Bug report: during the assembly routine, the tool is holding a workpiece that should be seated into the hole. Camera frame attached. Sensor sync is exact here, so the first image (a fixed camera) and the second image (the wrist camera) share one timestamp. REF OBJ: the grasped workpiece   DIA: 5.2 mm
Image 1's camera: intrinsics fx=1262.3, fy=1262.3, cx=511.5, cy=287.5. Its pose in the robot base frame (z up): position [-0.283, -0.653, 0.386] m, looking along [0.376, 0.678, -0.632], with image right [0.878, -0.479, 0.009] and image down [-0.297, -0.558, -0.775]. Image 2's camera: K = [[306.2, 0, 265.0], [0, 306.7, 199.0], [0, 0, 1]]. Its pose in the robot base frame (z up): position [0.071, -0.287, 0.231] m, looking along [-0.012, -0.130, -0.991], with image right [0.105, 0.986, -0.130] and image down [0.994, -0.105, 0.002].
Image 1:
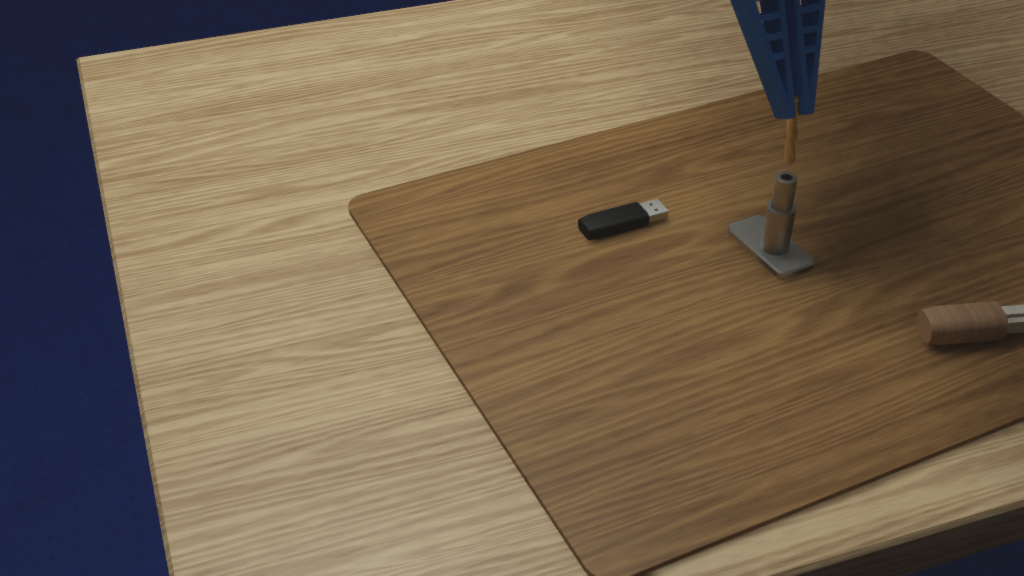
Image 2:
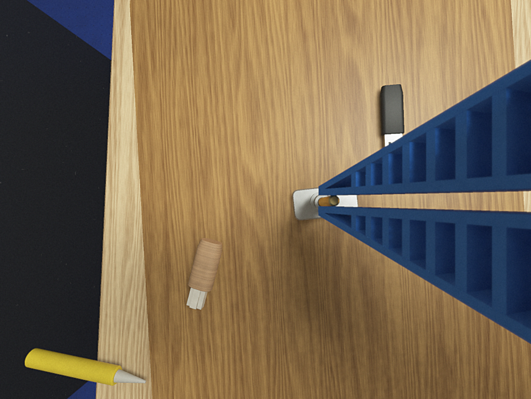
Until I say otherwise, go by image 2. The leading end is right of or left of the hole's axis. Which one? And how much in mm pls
left, 0.5 mm
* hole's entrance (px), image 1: (786, 176)
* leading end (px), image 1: (789, 161)
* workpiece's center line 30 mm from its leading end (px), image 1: (794, 104)
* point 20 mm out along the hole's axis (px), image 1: (793, 141)
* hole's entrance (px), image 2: (322, 202)
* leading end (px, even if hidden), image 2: (322, 201)
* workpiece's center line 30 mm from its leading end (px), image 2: (333, 200)
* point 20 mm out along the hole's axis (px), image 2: (325, 202)
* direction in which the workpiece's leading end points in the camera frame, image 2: [0.03, 0.03, 1.00]
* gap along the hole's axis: 9.0 mm
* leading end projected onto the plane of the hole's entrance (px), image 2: (322, 201)
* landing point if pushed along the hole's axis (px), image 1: (786, 177)
